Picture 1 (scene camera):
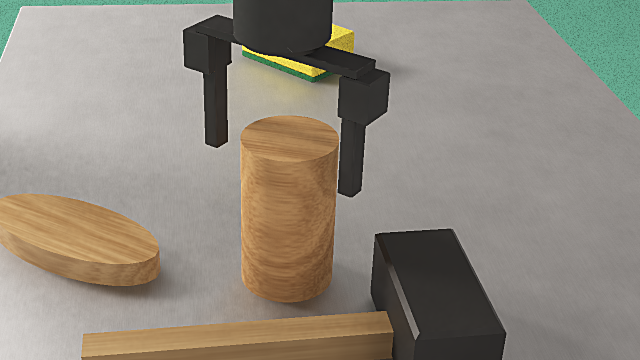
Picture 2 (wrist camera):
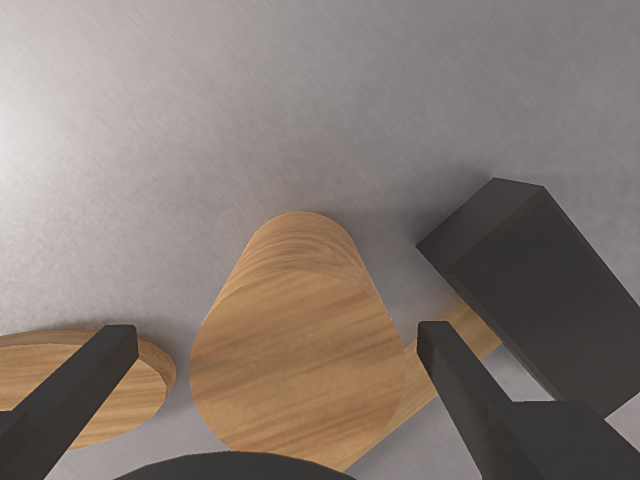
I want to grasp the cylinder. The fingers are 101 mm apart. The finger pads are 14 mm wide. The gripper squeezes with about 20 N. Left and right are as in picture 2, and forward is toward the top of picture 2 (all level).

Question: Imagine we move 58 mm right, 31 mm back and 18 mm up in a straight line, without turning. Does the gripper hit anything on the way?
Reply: Yes
